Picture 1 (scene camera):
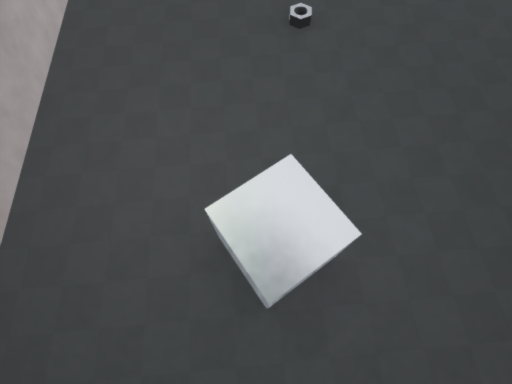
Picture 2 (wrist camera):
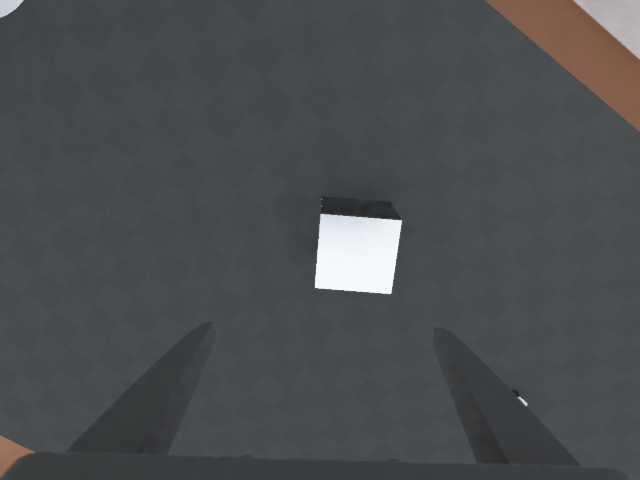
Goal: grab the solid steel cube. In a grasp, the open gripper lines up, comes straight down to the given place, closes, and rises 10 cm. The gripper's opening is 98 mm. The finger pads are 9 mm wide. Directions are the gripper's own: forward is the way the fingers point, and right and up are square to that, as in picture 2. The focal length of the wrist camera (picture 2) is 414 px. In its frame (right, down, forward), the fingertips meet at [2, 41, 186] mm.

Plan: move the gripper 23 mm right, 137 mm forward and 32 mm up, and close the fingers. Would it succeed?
No.

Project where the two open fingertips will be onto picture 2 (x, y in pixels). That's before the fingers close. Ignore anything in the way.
[291, 195] and [424, 197]

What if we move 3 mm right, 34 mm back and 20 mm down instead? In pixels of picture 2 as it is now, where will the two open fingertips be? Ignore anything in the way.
[202, 420] and [456, 427]

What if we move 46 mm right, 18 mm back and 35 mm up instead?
[316, 277] and [575, 282]
